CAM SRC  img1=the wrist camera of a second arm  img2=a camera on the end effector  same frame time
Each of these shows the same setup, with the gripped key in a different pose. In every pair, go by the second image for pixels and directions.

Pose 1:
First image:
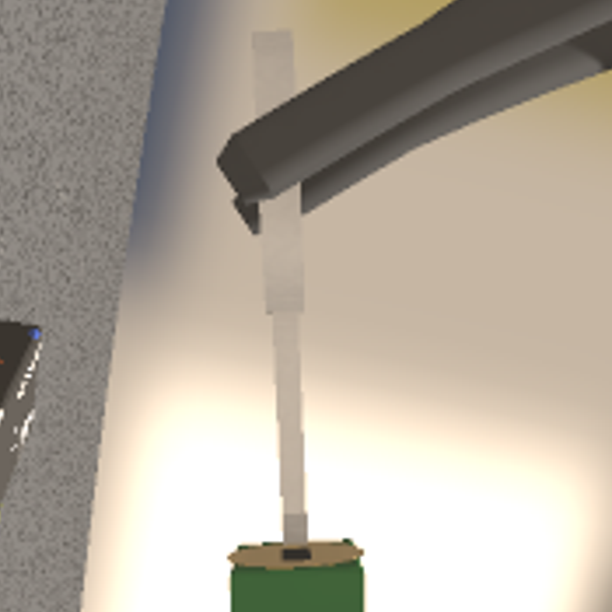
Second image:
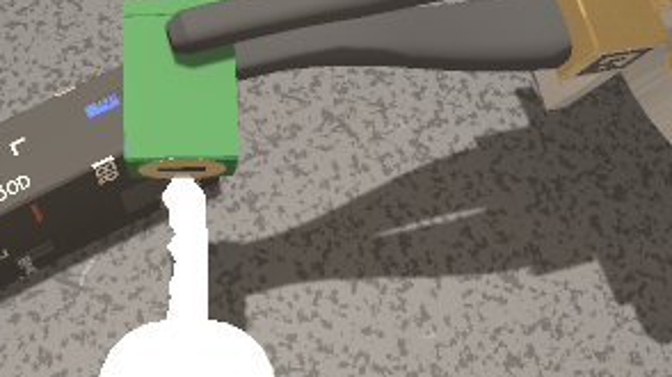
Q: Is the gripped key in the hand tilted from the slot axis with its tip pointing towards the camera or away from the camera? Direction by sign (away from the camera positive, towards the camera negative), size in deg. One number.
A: 0
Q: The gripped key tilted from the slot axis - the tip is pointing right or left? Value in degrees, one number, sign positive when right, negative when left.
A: 0
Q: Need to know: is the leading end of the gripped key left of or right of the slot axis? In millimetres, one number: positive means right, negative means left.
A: 0.0
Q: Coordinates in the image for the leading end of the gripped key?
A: (182, 176)
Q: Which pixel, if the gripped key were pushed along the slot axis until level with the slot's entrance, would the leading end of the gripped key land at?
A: (182, 169)
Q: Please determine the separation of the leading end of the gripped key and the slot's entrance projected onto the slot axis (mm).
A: 1.1 mm

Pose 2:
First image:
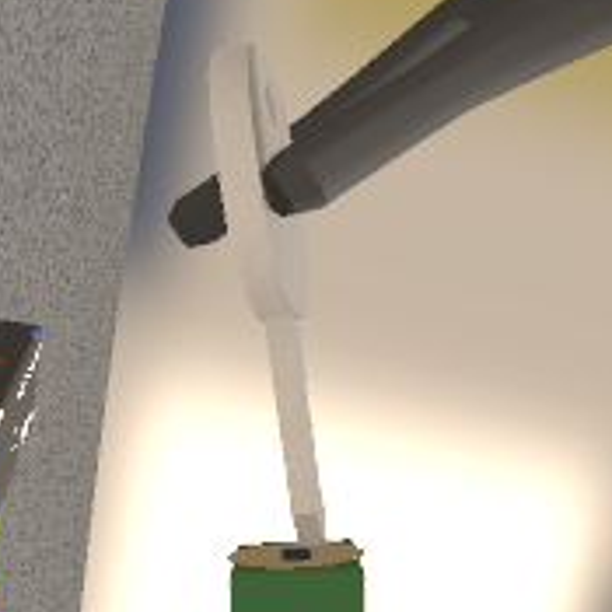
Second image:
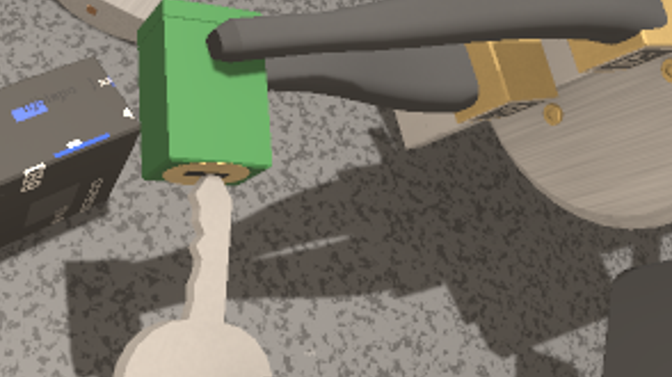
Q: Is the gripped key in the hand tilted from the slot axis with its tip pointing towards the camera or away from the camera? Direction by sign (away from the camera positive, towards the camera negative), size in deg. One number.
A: -3
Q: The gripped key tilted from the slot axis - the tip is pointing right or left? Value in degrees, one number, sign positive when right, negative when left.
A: 6
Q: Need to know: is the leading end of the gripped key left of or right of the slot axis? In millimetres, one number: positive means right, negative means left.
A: 0.6
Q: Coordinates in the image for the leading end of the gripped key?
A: (210, 176)
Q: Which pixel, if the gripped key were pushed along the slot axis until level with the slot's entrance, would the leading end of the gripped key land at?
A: (210, 171)
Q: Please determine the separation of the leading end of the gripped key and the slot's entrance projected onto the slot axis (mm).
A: 0.8 mm
